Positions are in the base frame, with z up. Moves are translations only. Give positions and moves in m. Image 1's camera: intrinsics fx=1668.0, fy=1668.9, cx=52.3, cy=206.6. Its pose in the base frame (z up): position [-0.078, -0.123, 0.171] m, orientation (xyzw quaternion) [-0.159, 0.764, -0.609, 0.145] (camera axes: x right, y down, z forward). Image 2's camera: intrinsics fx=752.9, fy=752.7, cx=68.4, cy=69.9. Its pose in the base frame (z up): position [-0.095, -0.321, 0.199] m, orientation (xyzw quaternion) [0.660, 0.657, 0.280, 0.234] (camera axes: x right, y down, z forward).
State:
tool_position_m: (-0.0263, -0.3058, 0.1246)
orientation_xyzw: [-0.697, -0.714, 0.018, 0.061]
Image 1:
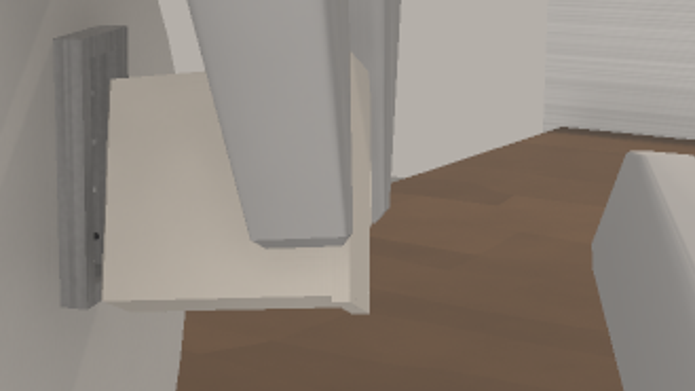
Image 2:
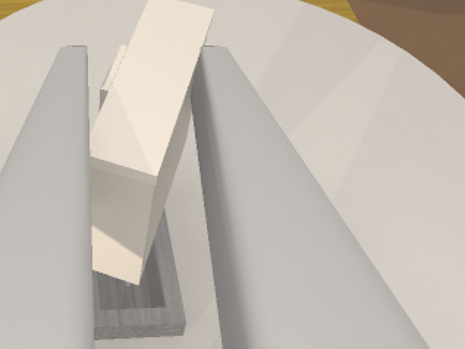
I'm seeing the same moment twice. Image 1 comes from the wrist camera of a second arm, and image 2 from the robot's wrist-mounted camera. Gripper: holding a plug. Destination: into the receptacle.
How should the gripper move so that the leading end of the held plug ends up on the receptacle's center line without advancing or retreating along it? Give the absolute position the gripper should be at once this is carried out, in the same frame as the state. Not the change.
(-0.0263, -0.3084, 0.1277)
